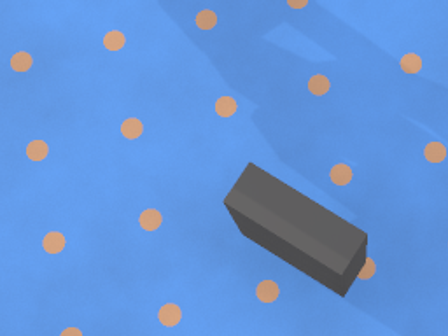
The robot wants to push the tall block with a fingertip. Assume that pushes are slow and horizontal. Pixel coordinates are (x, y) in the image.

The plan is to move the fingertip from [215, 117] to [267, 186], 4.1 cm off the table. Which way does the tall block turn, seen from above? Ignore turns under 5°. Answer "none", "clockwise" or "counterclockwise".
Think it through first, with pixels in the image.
In the image, it goes mostly down.
The center of mass is at [299, 234]. Projected to the push's height, it's at [298, 229].
The push's line passes through the center of mass.
Pushing down, through the center of mass, slides it with almost no turn.
Answer: none
